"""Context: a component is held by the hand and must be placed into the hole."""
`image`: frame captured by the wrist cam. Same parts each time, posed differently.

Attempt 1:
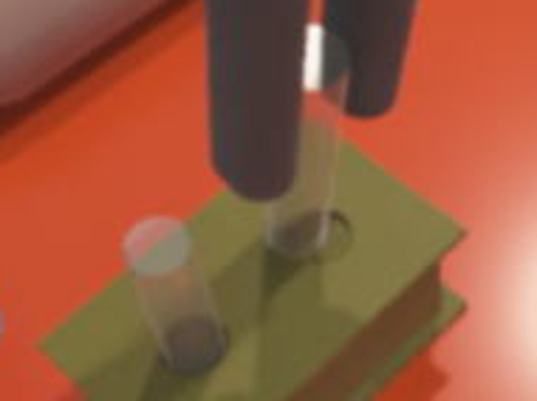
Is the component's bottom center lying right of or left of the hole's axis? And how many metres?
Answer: left, 0.0032 m
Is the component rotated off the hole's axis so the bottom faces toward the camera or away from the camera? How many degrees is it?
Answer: away, 9 degrees
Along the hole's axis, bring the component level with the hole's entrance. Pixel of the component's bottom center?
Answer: [296, 239]
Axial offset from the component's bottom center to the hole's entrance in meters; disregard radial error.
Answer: 0.0009 m

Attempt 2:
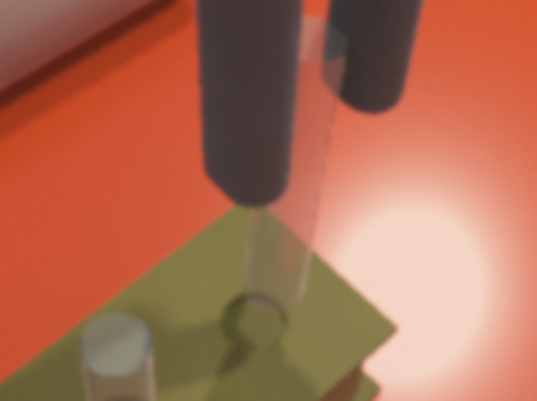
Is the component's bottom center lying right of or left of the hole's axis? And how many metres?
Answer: right, 0.0022 m
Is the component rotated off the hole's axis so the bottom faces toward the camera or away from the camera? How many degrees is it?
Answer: toward, 10 degrees
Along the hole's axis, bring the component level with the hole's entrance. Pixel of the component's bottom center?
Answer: [269, 323]
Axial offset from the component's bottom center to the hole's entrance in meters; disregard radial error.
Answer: 0.0092 m

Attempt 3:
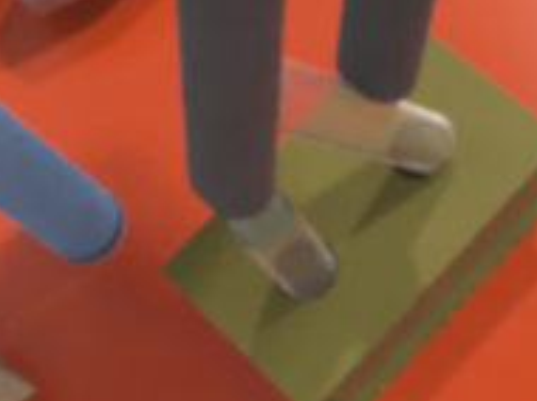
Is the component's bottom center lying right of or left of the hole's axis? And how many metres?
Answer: right, 0.0019 m
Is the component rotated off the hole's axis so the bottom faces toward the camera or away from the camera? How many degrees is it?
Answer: away, 5 degrees
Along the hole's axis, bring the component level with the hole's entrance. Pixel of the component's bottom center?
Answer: [433, 150]
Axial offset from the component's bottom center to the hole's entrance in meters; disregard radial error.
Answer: 0.0027 m

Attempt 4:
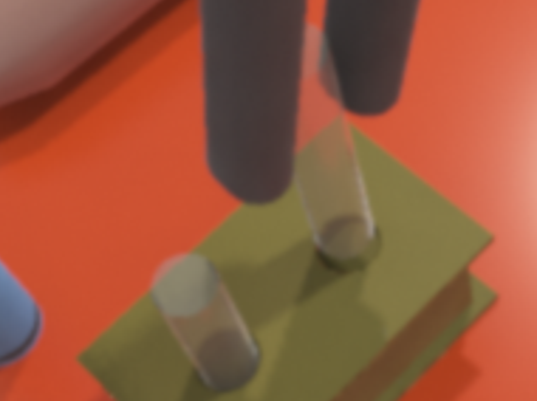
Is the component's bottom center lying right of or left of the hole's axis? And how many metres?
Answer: 0.0000 m
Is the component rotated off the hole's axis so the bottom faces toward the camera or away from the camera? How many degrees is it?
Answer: 0 degrees
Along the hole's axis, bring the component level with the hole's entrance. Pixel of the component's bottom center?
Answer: [347, 243]
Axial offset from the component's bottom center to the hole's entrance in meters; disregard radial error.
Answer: 0.0029 m
